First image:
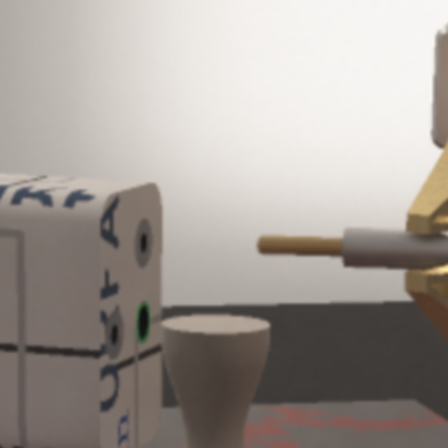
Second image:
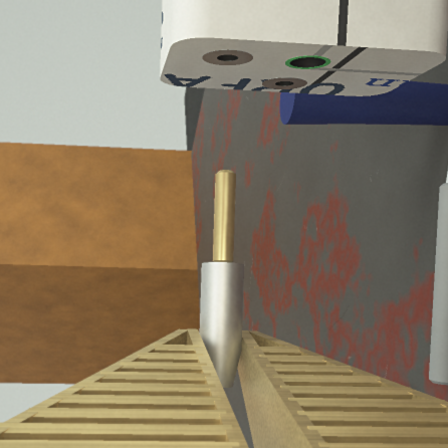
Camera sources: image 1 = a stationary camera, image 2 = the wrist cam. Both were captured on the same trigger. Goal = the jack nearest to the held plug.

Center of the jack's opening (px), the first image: [143, 243]
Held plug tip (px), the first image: [258, 244]
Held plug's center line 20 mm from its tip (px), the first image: [355, 247]
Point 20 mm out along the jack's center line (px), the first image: [236, 248]
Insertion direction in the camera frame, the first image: [-0.96, -0.09, 0.28]
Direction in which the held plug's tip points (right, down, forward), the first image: [-0.98, -0.05, 0.18]
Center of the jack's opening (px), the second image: [227, 57]
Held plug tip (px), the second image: [225, 171]
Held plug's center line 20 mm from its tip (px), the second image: [222, 274]
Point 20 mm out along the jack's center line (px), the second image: [223, 159]
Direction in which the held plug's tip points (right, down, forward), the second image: [0.03, -1.00, 0.02]
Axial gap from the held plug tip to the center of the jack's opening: 23.0 mm
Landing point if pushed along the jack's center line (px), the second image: [230, 49]
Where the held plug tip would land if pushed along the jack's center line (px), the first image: [152, 238]
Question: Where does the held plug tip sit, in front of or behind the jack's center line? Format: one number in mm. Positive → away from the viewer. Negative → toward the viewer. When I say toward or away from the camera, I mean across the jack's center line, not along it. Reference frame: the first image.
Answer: 5.0
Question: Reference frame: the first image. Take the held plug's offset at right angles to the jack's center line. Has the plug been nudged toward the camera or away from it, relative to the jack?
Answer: Away from it
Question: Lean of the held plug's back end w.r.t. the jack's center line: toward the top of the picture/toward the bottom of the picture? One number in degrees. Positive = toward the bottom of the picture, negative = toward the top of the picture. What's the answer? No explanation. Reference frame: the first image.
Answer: -2
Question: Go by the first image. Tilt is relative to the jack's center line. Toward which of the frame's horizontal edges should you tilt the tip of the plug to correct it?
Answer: Toward the top edge
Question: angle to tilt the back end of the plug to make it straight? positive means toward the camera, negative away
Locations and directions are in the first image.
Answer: +6°
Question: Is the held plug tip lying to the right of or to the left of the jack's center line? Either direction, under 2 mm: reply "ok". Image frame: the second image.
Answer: ok
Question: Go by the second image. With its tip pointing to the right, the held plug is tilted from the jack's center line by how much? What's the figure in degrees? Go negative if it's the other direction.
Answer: 0
